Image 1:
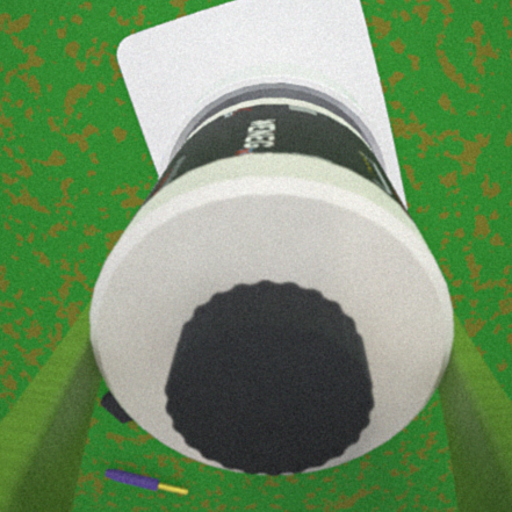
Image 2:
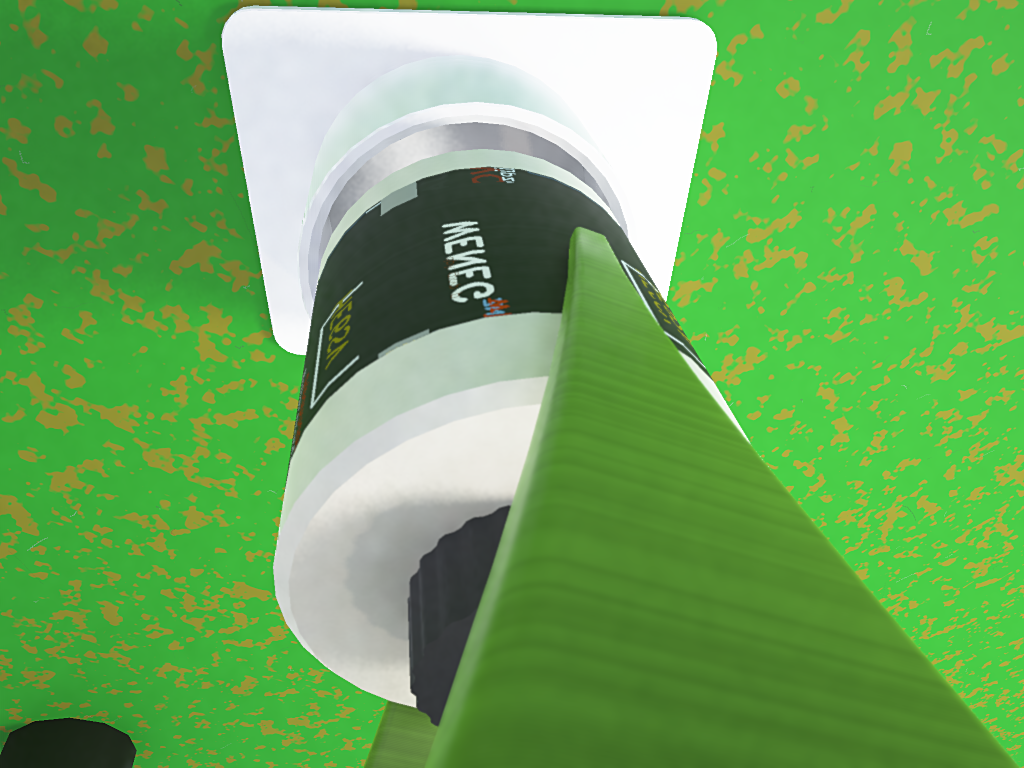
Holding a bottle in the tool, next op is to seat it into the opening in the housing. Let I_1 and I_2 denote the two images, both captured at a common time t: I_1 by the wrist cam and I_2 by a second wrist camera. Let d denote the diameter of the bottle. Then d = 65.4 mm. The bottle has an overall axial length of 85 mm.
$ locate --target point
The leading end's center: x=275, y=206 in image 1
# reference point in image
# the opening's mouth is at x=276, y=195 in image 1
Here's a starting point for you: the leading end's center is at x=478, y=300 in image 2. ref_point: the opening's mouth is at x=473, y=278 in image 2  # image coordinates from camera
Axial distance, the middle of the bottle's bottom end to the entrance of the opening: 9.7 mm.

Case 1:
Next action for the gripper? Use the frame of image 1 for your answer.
It's lined up and straight, so guide it straight in.
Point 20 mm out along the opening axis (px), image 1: x=275, y=220
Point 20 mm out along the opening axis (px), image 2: x=483, y=327
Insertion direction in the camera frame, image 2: [-0.14, -0.60, 0.79]
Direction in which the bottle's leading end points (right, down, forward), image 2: [-0.14, -0.60, 0.79]
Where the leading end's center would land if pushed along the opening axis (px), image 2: x=473, y=278
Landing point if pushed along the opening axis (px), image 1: x=275, y=195
